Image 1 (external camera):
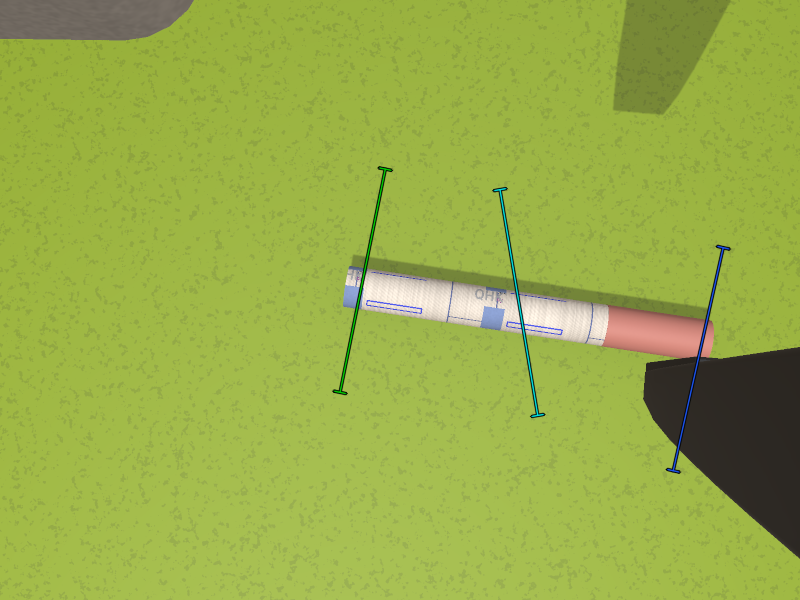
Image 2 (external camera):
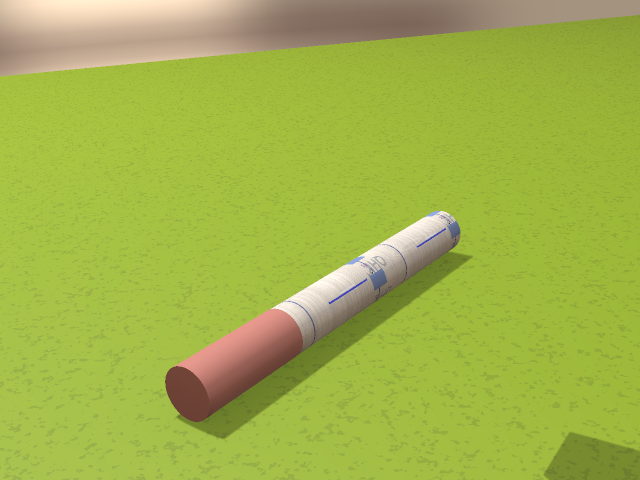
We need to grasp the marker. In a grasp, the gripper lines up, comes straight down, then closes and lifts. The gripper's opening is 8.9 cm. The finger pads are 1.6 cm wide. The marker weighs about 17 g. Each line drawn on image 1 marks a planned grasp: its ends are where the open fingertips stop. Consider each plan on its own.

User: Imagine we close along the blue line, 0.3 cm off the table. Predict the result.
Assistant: It's held firmly, and lifts cleanly.

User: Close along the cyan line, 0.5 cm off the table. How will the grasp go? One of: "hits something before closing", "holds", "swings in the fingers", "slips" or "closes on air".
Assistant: holds
